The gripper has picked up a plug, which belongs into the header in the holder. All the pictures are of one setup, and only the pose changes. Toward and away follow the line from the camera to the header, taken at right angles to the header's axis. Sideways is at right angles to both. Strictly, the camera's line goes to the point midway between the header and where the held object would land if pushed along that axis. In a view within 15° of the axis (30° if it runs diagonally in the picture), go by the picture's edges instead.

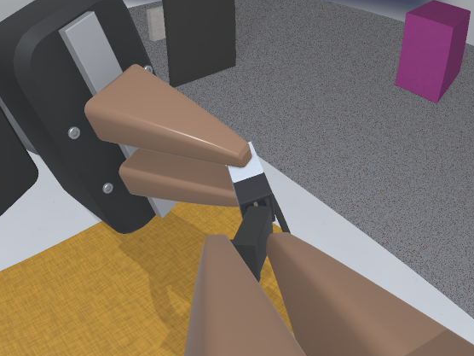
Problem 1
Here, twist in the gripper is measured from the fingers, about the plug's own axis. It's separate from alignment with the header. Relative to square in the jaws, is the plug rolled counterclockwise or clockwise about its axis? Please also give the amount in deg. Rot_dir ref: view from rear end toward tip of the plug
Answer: 26° counterclockwise
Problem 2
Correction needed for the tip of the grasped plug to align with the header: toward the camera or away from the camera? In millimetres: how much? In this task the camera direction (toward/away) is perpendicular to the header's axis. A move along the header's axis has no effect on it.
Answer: 0.1 mm away
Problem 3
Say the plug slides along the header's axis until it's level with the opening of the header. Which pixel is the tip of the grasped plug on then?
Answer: (258, 213)

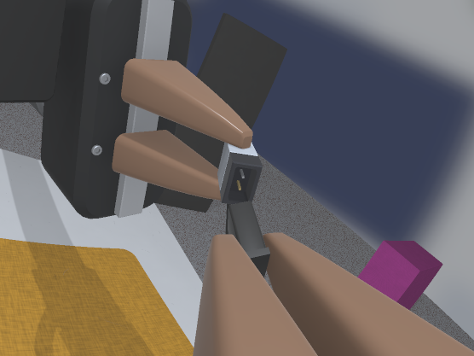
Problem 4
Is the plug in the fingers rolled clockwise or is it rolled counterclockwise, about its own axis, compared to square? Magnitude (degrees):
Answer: 17° counterclockwise
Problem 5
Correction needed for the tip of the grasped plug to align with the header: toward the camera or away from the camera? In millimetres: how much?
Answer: 2.5 mm toward
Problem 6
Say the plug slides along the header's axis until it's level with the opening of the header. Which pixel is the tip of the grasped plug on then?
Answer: (234, 194)

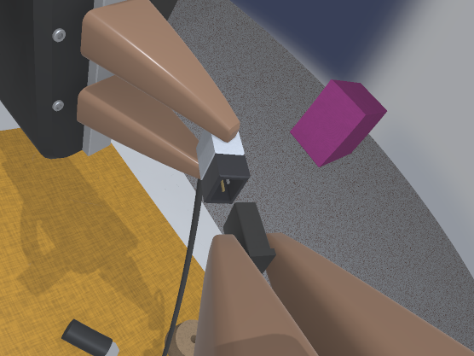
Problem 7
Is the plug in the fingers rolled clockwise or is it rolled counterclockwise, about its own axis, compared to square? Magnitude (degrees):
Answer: 0°
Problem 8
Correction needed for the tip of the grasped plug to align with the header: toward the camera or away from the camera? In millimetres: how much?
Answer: 0.7 mm away
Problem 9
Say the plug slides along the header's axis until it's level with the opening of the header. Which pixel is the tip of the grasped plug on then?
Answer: (233, 188)

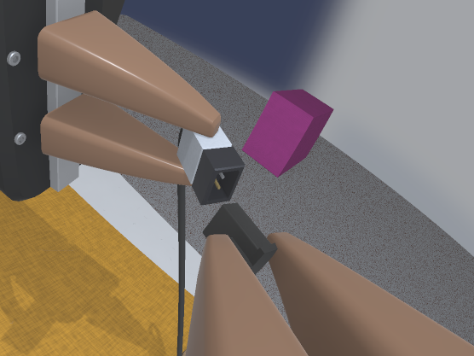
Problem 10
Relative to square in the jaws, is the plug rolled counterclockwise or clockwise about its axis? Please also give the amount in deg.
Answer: 19° clockwise
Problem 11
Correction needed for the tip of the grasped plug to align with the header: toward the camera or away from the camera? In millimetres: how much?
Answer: 3.3 mm toward
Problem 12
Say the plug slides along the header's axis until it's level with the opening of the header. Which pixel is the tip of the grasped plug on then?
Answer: (211, 200)

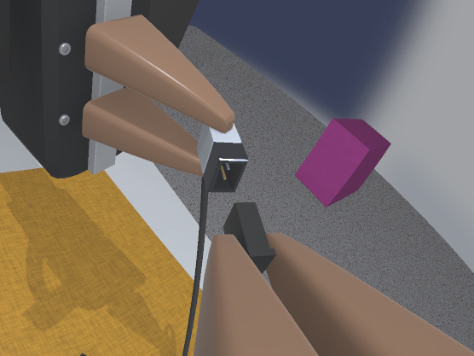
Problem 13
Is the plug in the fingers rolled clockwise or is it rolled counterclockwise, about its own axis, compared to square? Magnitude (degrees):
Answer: 0°
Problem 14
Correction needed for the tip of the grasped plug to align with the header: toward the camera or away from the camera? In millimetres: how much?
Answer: 0.0 mm
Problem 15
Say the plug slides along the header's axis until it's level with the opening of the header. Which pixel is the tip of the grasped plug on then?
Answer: (227, 177)
